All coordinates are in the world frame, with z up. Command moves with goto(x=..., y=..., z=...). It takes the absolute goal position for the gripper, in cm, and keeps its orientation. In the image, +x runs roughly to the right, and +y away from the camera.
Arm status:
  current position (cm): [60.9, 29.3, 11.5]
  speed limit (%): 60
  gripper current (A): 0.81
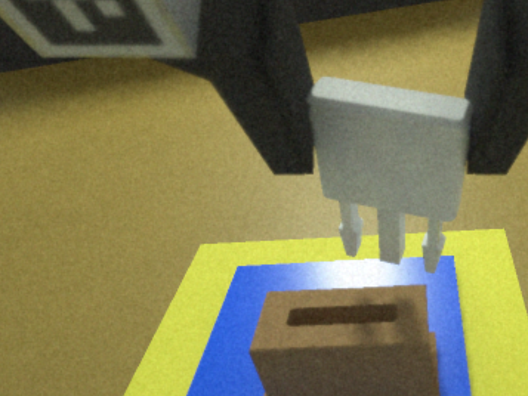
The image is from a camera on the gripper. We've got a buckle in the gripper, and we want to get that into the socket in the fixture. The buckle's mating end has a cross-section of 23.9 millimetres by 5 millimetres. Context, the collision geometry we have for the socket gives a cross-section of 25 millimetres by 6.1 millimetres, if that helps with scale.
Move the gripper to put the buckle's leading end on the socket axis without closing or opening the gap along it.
goto(x=59.7, y=28.1, z=11.5)
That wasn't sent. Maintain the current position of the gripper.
goto(x=60.9, y=29.3, z=11.5)
